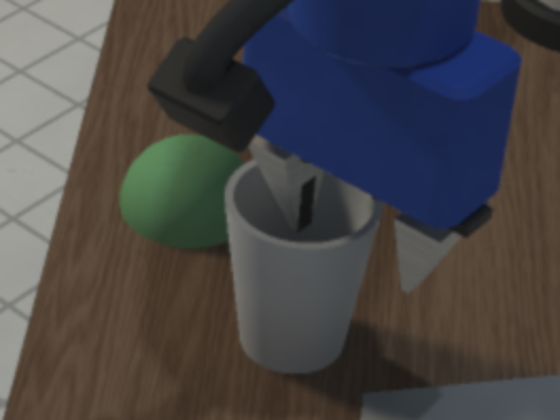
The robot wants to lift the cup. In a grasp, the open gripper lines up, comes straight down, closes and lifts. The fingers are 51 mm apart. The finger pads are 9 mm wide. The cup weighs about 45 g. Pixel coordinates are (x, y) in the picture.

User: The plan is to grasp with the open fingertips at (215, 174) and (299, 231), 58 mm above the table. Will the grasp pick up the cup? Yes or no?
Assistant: Yes
